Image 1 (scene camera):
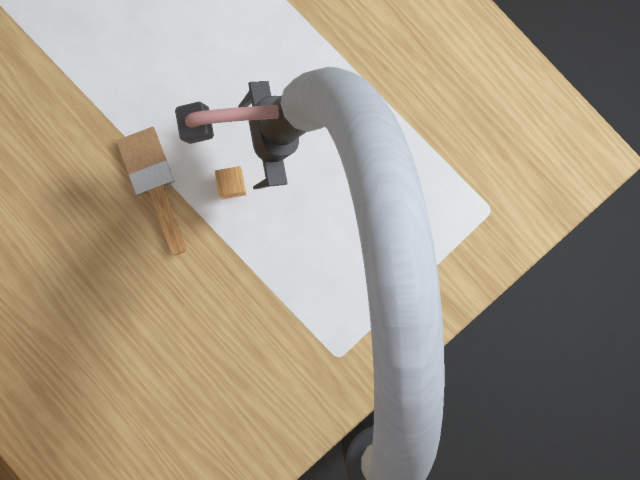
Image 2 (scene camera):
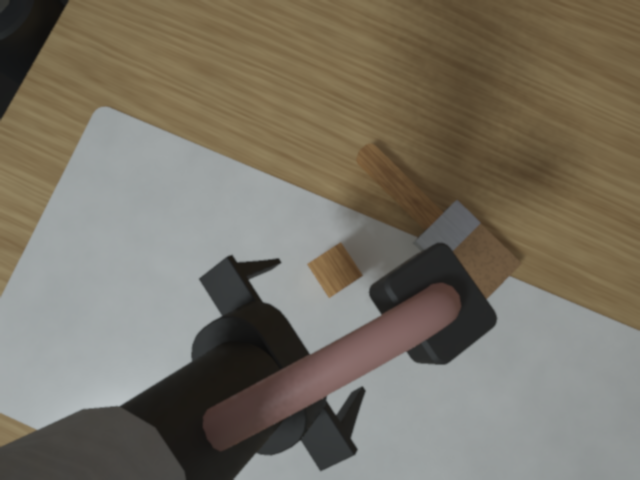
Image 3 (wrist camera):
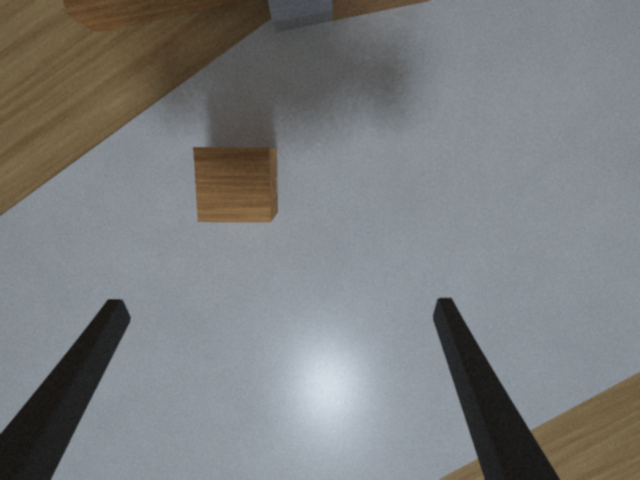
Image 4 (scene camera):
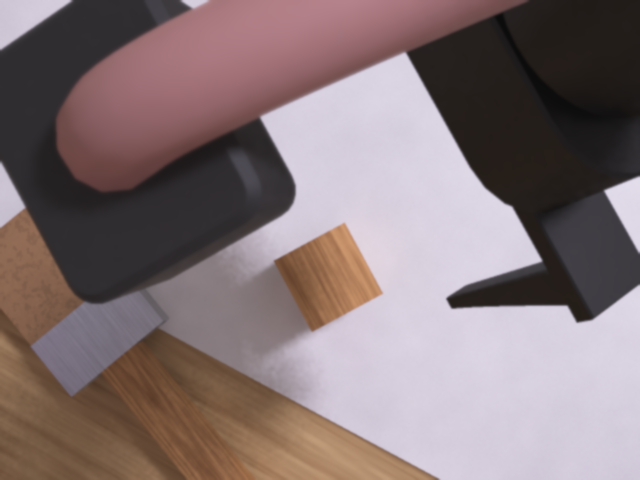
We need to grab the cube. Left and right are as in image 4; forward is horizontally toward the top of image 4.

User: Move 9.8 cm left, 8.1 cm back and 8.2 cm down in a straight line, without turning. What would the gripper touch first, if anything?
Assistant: The paintbrush
